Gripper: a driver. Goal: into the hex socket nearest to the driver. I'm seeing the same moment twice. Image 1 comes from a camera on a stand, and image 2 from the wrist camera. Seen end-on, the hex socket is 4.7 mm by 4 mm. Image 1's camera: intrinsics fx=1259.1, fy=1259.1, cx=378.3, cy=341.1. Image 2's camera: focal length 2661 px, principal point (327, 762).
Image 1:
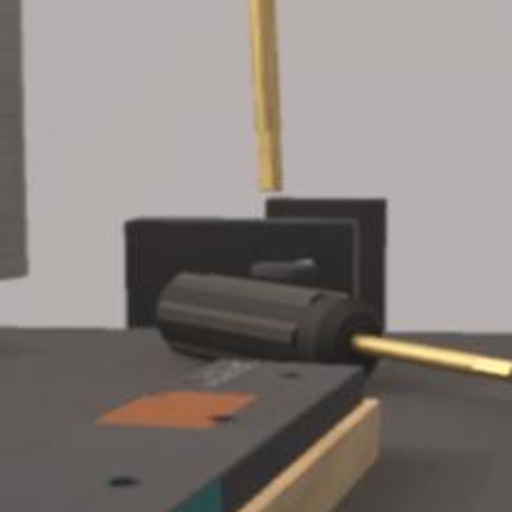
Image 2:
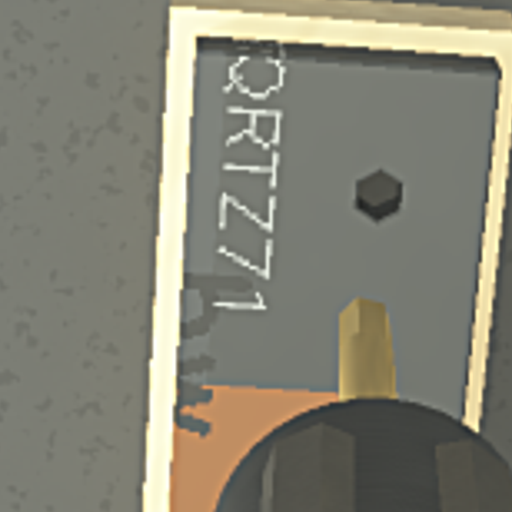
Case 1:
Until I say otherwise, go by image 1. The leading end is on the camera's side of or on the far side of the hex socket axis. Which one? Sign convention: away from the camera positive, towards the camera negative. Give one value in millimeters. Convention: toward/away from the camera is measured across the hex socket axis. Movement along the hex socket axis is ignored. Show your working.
Image 1: leading end at (271, 191), hex socket at (293, 375)
Image 2: leading end at (365, 321), hex socket at (380, 196)
Let g be the gap along the axis, d the offset away from image 1's camera, and s the offset to the right in image 1
s ≈ -3.6 mm
In image 1 it looks 30.7 mm out along the axis: 0.98 g + 0.18 d = 30.7
In image 2 it looks 9.3 mm out along the axis: 0.26 g - 0.97 d + 0.04 s = 9.3
Solving: g = 31.6 mm, d = -1.3 mm
=> -1.3

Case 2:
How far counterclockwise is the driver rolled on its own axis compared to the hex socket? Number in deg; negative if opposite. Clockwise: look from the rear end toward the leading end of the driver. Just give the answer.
20

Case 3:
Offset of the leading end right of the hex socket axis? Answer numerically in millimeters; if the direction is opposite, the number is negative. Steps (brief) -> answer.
Leading end at (271, 191), hex socket at (293, 375)
Gap along the axis ≈ 31.5 mm
Pushed straight in, it lands at (272, 376)
Its miss has a component of 20.9 px left
Scale that way ≈ 5.83 px/mm
Offset = 20.9 / 5.83 = 3.6 mm
=> -3.6

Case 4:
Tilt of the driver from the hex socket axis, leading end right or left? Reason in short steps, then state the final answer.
Leading end at (271, 191)
30 mm back along its center line: (262, 7)
If it were straight, that would be at (271, 7)
The difference has a component of 8.8 px left
At about 6.12 px/mm, that's 8.8 / 6.12 = 1.4 mm
Its rear end leans asin(1.4 / 30) = 3° that way, so its leading end points right
=> Right

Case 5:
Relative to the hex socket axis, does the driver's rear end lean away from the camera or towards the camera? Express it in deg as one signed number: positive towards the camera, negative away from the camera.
-1

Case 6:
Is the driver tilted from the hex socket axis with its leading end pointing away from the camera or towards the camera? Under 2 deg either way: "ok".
ok
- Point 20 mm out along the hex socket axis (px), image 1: (292, 259)
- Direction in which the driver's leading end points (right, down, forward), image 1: [0.04, 0.99, 0.14]
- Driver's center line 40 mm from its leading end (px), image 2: (370, 493)
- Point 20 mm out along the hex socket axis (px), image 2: (395, 256)
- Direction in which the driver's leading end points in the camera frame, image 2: [0.00, -0.44, 0.90]
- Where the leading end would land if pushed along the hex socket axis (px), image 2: (344, 219)

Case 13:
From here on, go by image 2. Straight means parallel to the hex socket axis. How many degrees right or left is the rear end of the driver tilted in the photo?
3° left.

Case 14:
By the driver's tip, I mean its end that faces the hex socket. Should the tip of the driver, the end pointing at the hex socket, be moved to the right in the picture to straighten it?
No

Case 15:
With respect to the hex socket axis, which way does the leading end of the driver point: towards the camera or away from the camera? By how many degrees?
Away, 1 deg

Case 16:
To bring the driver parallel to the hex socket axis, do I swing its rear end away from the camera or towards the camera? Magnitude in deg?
Away, 1 deg
